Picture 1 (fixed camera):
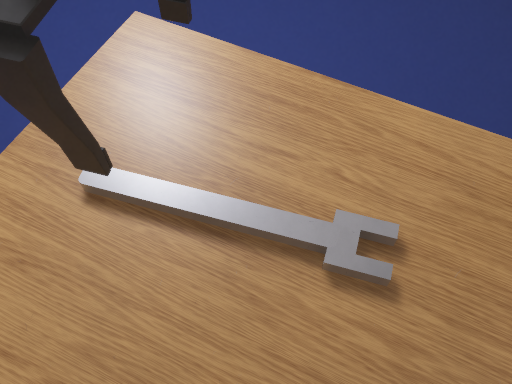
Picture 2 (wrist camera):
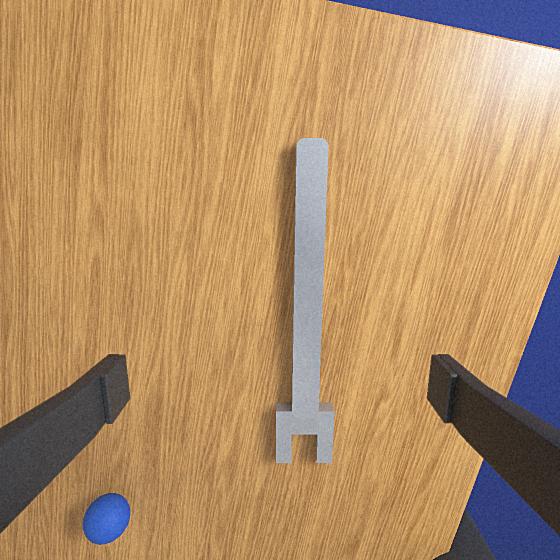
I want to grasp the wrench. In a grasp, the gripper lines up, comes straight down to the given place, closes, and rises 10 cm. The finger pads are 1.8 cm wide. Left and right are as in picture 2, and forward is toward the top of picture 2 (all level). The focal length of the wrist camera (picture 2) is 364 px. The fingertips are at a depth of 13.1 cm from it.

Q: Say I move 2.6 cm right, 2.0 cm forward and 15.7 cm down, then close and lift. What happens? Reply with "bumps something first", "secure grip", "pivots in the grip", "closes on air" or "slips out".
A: closes on air

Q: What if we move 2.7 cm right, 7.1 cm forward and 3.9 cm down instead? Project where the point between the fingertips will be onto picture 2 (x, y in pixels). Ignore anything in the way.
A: [343, 175]

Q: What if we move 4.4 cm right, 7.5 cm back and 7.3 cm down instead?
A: [350, 427]

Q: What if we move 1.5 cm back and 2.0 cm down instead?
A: [278, 384]

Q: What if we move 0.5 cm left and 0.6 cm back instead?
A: [265, 390]

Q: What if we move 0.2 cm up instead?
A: [278, 379]

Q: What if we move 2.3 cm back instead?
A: [278, 431]

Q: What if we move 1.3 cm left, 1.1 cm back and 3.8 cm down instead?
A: [251, 356]

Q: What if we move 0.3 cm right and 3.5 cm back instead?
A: [287, 458]
